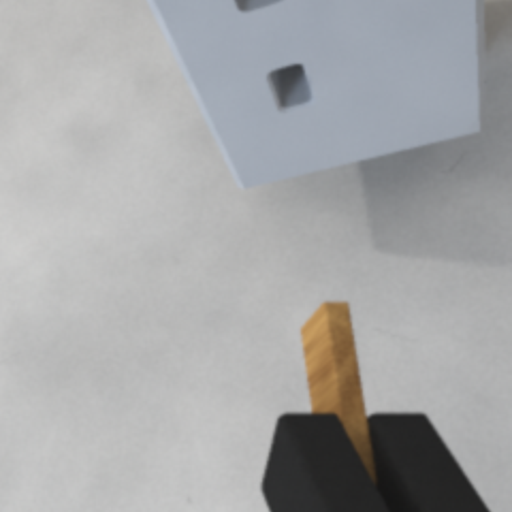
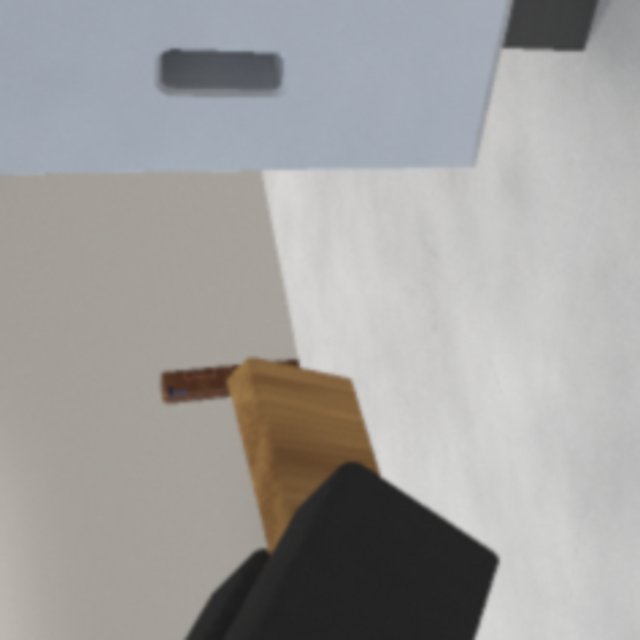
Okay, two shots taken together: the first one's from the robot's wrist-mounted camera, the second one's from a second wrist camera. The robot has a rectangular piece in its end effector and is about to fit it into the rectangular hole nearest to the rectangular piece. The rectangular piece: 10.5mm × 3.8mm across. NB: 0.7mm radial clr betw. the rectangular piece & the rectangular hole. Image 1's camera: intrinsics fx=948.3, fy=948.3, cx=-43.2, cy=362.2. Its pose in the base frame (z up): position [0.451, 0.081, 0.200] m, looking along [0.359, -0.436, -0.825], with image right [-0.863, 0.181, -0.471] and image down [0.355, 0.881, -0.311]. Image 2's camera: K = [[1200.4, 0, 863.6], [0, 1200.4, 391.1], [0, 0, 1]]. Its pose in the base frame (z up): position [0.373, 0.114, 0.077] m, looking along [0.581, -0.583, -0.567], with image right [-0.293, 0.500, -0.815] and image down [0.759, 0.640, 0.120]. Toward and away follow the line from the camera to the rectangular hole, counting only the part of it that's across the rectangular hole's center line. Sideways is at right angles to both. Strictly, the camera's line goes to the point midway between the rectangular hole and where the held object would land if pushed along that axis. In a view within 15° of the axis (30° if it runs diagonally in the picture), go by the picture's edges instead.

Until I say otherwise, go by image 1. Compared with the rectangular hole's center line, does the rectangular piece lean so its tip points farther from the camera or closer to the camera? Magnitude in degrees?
0.0°
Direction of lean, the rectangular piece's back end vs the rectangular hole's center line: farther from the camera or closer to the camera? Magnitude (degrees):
0.0°
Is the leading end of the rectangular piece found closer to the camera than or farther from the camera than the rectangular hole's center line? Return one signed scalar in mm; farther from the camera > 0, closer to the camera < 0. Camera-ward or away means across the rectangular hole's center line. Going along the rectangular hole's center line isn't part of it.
-1.6
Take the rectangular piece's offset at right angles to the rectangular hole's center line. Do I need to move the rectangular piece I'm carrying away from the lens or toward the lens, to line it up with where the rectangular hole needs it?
I need to move it away from the lens.
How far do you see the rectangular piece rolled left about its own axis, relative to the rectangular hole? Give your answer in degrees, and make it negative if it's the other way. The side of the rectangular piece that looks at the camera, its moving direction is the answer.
-28.1
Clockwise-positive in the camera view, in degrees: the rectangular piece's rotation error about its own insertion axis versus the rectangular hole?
28.1°
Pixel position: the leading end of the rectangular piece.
(323,316)
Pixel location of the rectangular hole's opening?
(291,89)
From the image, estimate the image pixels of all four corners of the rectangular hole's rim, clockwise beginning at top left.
(268,73), (302,64), (313,103), (282,112)
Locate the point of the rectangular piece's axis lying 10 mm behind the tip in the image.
(332,378)
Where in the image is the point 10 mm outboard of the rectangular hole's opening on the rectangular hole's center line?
(299,139)
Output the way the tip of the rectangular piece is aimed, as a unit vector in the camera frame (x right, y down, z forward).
[0.00, -0.94, 0.35]
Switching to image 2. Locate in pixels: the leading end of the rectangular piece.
(291,380)
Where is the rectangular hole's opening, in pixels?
(224,73)
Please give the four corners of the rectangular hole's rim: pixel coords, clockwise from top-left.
(160,52), (285,56), (283,94), (161,91)
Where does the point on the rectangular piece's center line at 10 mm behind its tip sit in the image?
(316,468)
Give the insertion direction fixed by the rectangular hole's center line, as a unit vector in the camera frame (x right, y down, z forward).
[-0.43, -0.78, 0.45]
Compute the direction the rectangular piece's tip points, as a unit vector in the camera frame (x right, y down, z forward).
[-0.43, -0.78, 0.45]
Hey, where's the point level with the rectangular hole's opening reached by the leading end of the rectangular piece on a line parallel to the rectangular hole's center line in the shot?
(207,74)
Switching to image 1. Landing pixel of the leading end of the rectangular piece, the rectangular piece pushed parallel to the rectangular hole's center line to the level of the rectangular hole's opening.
(289,84)
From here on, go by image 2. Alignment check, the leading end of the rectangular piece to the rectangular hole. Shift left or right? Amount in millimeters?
1.6 mm right
